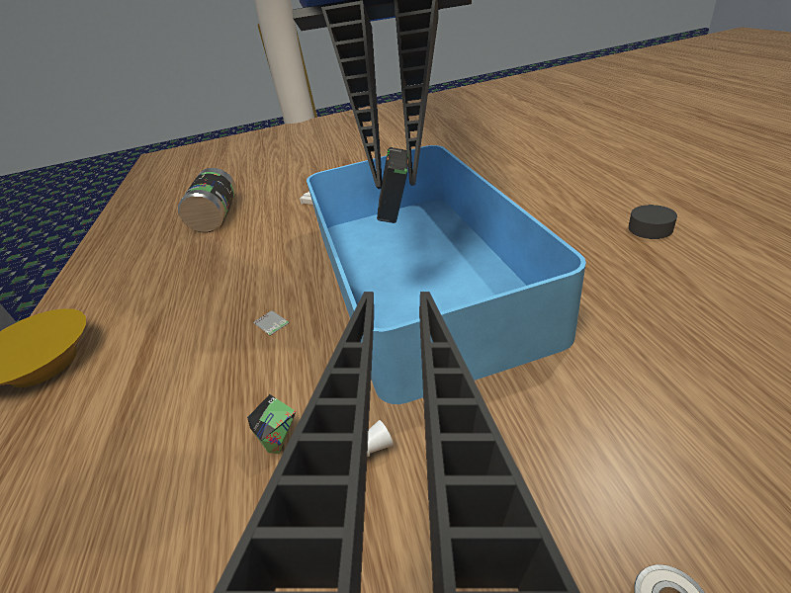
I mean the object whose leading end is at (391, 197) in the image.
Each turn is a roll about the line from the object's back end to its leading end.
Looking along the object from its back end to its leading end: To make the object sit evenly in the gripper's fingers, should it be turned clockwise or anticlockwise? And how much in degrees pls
19 deg clockwise

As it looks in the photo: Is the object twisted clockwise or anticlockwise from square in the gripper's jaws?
Clockwise

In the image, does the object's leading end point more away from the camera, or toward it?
Toward

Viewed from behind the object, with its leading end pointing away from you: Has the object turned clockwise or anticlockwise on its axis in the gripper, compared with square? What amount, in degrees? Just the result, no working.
19 deg anticlockwise
